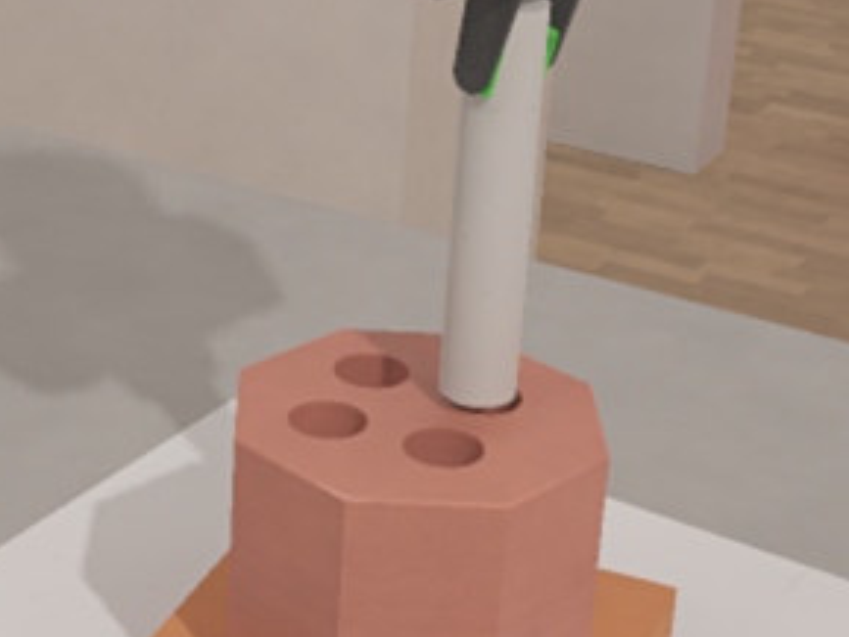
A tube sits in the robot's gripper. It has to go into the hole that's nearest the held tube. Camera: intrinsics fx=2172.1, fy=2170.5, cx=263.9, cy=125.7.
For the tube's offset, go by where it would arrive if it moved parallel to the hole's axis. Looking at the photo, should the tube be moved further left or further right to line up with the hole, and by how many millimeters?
Further right, 2.0 mm
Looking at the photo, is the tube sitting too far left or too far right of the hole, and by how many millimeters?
Too far left, 2.0 mm
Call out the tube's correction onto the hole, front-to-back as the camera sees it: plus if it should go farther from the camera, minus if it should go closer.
+5.8 mm
